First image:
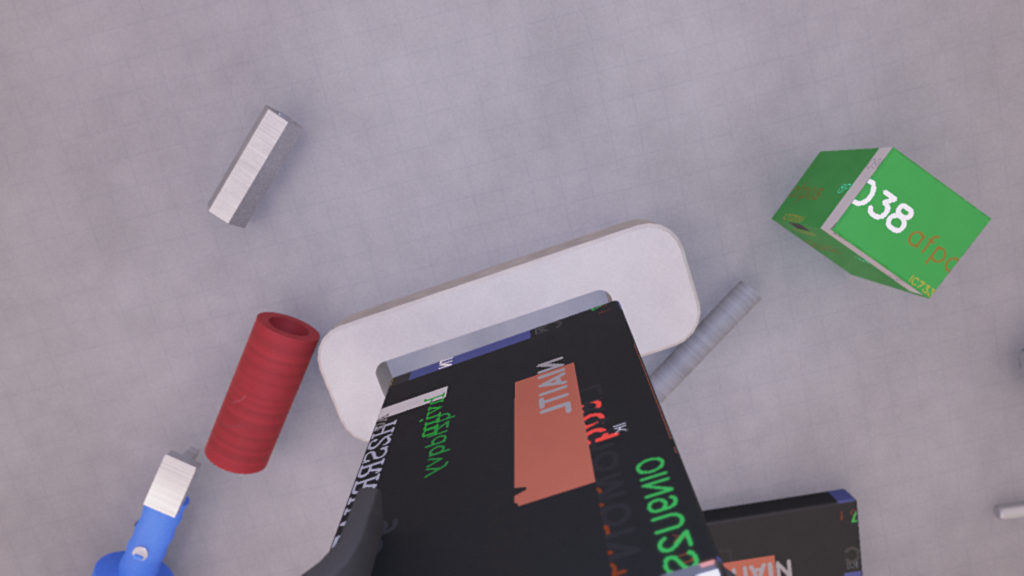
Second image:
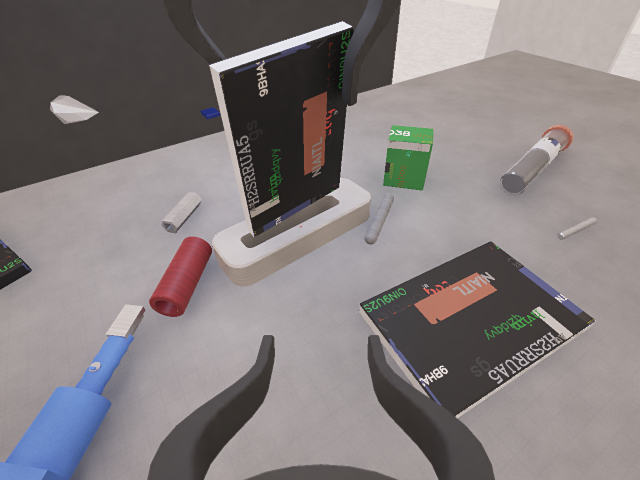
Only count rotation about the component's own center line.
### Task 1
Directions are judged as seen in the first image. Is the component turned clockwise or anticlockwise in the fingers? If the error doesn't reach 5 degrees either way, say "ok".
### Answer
anticlockwise

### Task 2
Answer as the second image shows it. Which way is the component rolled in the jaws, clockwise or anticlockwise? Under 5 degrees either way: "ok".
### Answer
anticlockwise

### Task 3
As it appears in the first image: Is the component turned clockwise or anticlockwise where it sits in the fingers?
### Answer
anticlockwise
